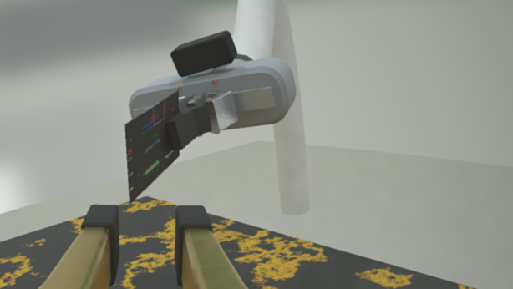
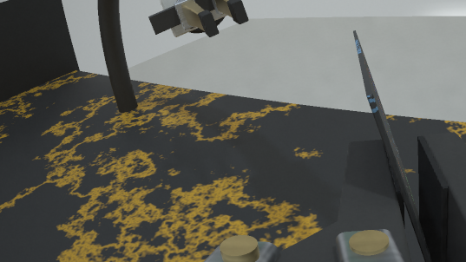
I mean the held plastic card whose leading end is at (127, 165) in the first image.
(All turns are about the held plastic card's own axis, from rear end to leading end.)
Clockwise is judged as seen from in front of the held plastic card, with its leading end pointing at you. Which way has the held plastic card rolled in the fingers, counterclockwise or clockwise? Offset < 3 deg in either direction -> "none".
Clockwise
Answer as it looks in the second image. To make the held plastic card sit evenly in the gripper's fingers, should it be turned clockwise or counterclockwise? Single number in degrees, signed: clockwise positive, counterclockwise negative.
15
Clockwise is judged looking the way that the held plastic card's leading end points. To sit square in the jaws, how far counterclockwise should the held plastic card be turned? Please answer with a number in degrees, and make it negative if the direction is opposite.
-15
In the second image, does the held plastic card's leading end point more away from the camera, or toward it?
Away
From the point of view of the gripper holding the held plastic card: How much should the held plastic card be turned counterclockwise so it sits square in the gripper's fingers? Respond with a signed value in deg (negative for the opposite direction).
-15
